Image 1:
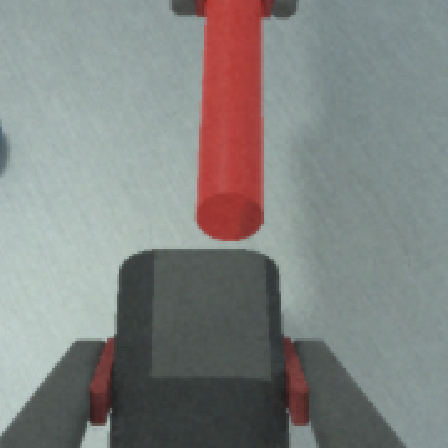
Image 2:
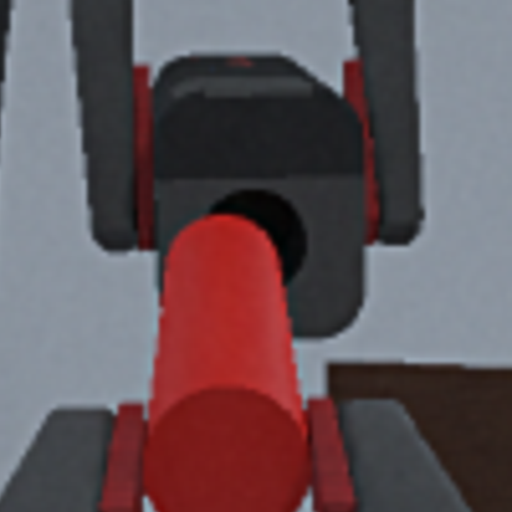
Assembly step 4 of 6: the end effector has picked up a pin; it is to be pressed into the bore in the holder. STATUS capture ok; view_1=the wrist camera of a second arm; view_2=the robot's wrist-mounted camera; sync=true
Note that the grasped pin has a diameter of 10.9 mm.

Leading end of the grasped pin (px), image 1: (229, 217)
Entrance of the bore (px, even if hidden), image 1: (205, 318)
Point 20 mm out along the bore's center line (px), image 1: (204, 218)
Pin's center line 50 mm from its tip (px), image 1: (233, 30)
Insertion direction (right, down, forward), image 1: [0.00, 0.79, -0.61]
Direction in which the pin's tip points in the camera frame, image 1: [-0.03, 0.77, -0.64]
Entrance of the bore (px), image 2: (252, 242)
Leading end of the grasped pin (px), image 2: (222, 271)
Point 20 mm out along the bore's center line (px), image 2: (263, 271)
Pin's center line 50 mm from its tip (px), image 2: (225, 397)
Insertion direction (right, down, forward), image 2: [-0.07, -0.19, 0.98]
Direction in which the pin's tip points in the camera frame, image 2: [-0.04, -0.22, 0.97]
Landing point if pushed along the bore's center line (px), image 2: (215, 243)
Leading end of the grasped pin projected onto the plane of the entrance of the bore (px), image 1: (232, 318)
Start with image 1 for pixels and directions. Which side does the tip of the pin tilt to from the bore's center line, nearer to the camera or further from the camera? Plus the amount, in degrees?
Nearer, 2°
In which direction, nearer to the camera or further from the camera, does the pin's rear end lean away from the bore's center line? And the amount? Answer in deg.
Further, 2°
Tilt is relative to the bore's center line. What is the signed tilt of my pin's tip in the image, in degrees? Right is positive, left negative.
-2°
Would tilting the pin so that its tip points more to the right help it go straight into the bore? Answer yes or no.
yes
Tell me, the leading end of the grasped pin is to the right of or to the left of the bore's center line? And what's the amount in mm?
Right, 3.9 mm
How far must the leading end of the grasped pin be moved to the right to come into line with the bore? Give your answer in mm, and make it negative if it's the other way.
-3.9
